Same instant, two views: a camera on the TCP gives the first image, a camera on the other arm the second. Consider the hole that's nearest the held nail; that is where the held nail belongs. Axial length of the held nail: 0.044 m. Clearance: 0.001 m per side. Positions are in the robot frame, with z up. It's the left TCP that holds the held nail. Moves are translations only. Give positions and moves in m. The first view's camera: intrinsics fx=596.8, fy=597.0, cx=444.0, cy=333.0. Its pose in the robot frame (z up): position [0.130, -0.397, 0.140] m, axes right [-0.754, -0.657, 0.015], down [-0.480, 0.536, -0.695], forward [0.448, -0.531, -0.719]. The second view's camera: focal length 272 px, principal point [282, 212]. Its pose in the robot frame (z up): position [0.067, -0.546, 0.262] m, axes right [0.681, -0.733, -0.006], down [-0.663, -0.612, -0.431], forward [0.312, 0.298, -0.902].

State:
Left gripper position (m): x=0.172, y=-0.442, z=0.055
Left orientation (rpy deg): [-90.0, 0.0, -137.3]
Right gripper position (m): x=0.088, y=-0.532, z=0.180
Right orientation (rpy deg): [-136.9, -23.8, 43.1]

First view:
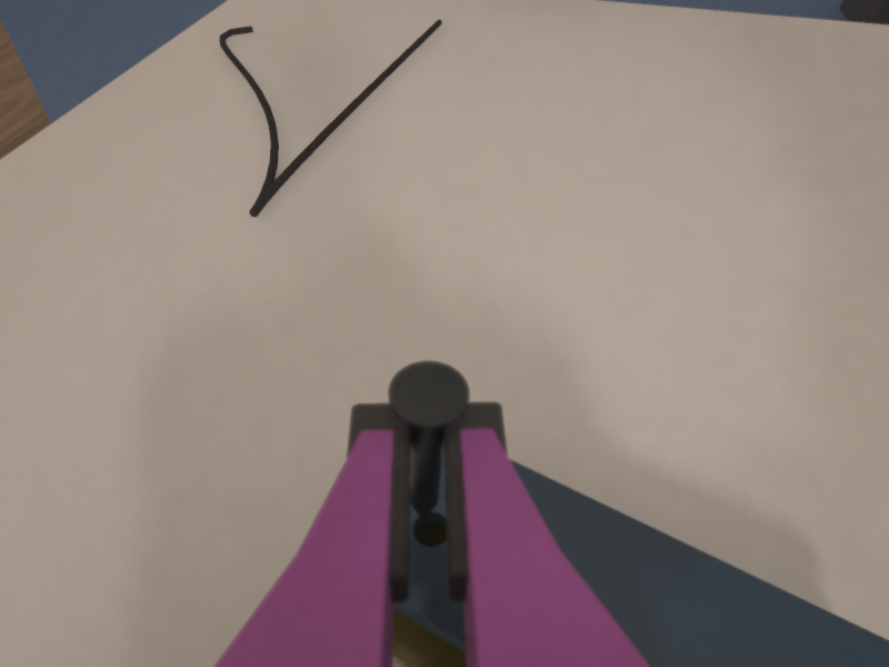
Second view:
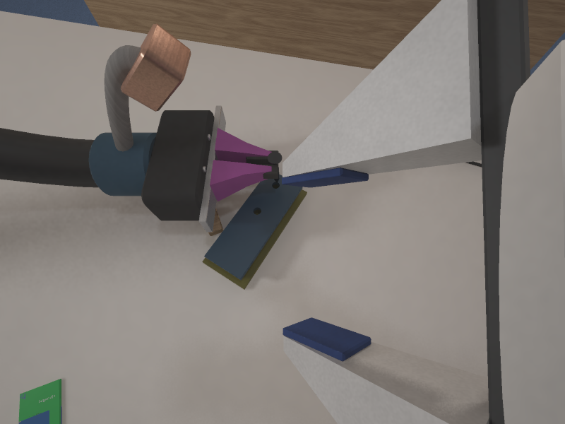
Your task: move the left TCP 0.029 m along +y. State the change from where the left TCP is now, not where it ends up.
x=0.000, y=0.029, z=0.000
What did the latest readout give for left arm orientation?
[-90.0, 0.0, -137.3]
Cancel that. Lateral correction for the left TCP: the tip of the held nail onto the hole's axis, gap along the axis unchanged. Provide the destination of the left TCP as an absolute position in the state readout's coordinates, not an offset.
x=0.170, y=-0.442, z=0.055
